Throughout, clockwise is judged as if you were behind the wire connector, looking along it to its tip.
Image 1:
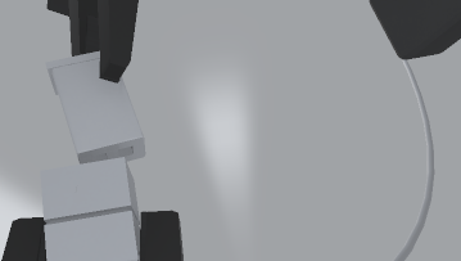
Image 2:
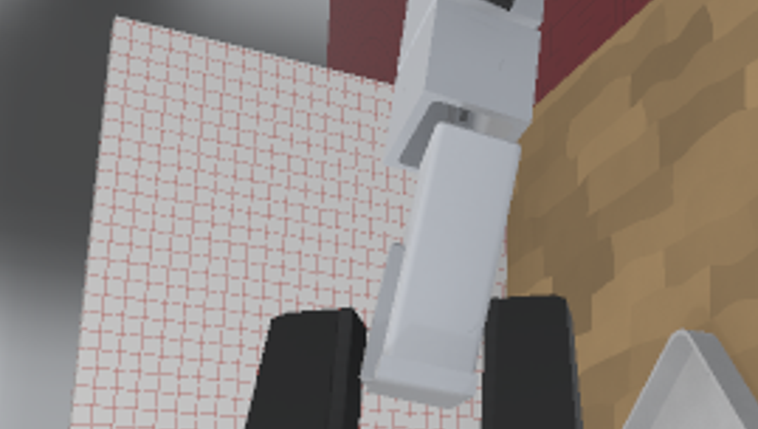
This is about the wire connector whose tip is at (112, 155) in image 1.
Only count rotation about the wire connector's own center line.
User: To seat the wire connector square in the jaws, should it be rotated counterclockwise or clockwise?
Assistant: Counterclockwise
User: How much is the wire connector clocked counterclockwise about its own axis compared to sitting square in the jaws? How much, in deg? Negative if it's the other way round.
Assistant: -22
